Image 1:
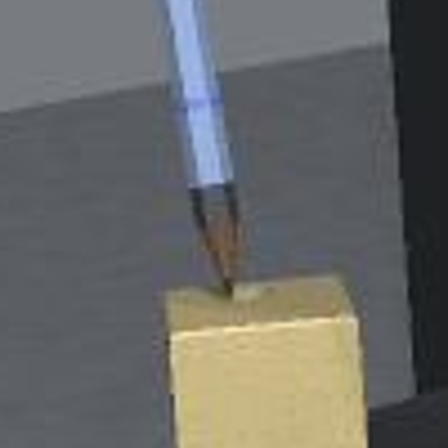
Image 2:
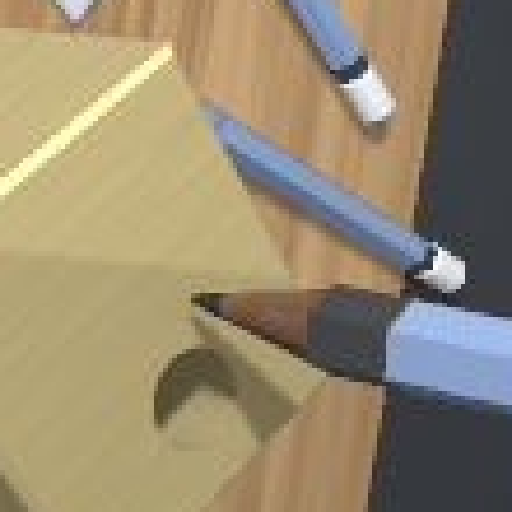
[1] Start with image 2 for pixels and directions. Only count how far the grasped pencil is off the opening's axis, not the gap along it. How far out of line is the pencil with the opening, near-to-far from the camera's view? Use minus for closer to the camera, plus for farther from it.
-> -4.1 mm
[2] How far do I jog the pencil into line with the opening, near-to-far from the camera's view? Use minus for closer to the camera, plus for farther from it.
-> +4.1 mm
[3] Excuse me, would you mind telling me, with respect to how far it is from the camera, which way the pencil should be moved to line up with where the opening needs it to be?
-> Farther from the camera
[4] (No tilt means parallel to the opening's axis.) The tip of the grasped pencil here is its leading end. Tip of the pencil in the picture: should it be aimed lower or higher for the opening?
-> lower
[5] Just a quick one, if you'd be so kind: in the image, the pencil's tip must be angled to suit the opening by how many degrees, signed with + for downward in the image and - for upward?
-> +3°
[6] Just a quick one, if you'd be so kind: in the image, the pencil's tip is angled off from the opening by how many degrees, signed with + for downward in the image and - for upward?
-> -3°
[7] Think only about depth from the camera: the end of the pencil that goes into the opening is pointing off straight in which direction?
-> Toward the camera
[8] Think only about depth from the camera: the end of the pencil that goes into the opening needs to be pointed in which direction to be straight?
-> Away from the camera
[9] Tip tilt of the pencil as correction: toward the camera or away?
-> As correction, the tip should be tilted 11° away from the camera.
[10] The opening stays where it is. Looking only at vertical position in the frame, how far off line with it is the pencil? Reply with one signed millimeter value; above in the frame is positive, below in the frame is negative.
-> +8.9 mm
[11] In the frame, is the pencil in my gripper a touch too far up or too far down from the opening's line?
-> up
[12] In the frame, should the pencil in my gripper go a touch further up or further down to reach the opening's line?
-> down
